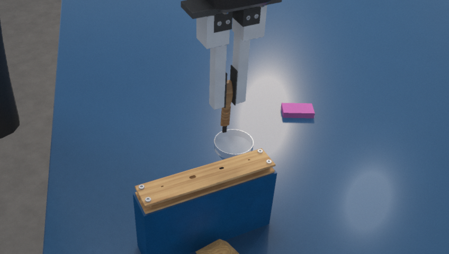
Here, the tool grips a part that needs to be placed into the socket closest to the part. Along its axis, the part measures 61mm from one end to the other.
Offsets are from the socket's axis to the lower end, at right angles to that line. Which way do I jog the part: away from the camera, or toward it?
toward
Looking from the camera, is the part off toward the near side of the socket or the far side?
Far side
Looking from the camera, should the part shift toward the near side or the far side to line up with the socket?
Near side
